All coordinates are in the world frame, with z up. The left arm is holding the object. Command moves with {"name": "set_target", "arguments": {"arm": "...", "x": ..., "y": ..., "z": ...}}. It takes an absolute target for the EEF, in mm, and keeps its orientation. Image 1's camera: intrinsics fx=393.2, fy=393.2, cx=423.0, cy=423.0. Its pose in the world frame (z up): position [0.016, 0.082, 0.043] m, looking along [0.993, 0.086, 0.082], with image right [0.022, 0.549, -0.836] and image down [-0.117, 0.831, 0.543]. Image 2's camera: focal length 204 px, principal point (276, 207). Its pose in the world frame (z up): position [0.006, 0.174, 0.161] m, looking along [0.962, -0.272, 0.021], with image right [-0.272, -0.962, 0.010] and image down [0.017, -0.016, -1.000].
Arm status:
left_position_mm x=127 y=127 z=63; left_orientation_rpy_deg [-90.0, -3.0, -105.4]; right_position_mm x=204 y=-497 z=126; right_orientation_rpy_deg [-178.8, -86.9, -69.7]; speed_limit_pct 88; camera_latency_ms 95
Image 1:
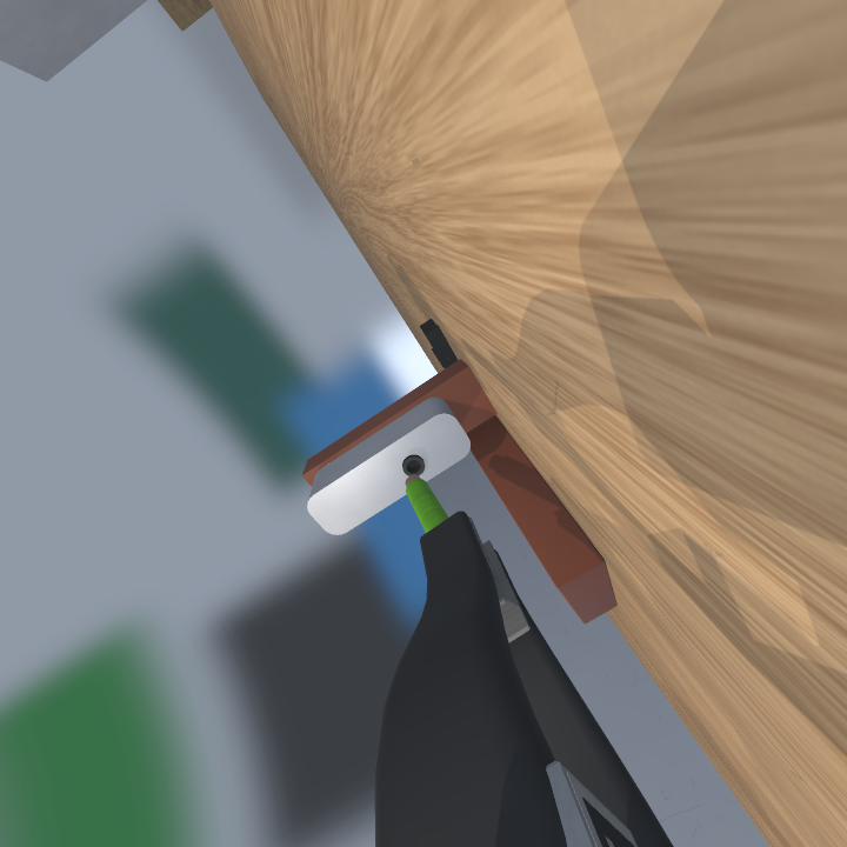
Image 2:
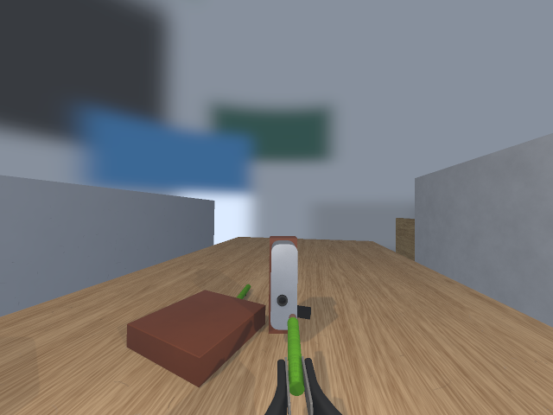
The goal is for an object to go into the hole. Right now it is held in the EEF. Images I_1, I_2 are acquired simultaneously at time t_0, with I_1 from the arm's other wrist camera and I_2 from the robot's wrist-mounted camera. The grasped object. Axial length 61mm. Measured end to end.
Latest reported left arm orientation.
[-90.0, -3.0, -105.4]
